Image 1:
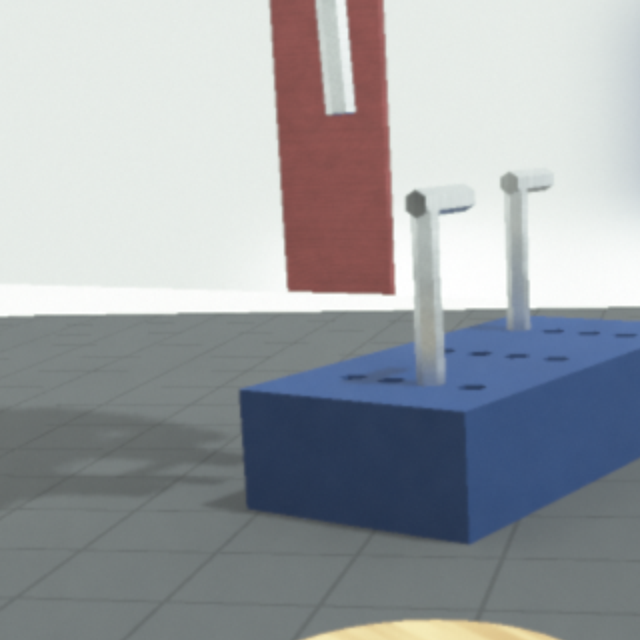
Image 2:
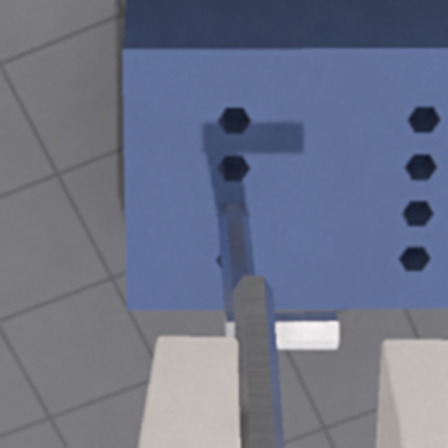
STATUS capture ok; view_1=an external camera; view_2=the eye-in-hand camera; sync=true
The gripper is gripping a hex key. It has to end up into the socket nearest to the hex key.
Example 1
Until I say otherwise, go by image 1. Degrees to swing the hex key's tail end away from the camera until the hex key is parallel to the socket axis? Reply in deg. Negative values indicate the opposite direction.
0.7
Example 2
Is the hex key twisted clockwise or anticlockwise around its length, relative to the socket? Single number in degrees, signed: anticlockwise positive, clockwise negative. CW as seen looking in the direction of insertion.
0.0
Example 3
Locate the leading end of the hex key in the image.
(340, 114)
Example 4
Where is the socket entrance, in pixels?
(353, 377)
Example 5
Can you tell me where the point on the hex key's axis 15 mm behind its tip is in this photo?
(332, 21)
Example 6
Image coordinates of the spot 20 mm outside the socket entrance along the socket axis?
(347, 262)
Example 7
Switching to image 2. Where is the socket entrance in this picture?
(234, 120)
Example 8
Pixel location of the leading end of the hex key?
(253, 289)
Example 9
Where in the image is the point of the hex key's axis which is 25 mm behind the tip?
(259, 420)
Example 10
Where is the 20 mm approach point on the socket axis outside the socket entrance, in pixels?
(241, 187)
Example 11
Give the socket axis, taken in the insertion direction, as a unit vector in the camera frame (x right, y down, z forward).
[-0.01, -0.34, 0.94]
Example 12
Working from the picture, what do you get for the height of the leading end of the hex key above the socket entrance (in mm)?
45 mm
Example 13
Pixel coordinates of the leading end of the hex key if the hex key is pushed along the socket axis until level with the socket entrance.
(235, 121)
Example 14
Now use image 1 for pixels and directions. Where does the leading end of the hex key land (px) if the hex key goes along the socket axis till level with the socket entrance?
(354, 376)
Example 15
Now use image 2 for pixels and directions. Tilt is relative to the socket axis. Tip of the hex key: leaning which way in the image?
Right
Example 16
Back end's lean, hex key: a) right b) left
b
